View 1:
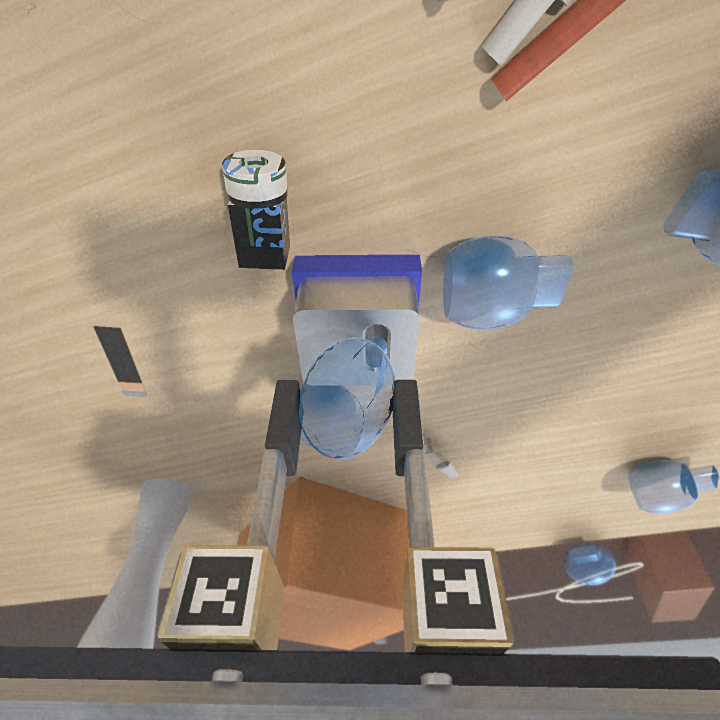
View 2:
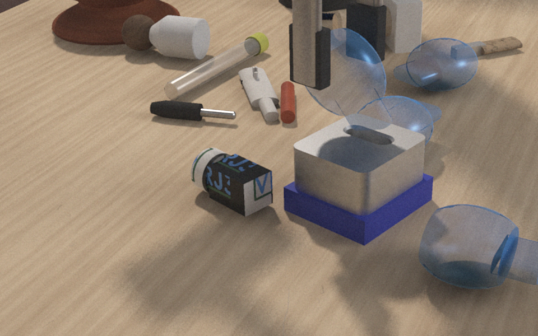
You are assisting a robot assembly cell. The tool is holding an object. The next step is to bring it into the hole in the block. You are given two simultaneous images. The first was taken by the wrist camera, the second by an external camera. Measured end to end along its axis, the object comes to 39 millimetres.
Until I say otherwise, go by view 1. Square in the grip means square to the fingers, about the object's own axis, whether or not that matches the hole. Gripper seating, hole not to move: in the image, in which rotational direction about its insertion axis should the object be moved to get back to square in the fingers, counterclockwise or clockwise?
Counterclockwise
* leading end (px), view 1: [376, 362]
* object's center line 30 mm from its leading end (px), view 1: [343, 404]
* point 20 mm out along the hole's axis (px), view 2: [369, 87]

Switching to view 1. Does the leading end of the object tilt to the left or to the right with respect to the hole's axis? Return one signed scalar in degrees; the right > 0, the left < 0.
19

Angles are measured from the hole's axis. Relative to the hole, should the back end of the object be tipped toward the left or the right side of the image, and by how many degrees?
Toward the right side, 19 degrees
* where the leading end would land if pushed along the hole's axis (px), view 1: [376, 352]
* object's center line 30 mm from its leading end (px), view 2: [336, 63]
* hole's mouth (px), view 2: [368, 134]
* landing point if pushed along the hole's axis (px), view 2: [372, 135]
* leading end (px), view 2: [372, 124]

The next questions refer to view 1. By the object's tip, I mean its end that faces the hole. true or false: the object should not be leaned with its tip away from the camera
true

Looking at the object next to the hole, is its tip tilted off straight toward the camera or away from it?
Its tip is tilted off away from the camera.
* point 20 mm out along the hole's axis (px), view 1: [377, 393]
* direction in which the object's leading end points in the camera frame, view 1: [0.36, -0.39, 0.85]

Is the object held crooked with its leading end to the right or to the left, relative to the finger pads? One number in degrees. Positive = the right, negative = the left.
20
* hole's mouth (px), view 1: [376, 349]

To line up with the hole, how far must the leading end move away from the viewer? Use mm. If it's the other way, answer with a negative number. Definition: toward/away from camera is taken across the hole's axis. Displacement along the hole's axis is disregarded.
-1.8

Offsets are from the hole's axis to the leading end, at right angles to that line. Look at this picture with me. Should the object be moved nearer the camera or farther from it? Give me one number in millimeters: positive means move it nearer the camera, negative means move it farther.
+1.8 mm
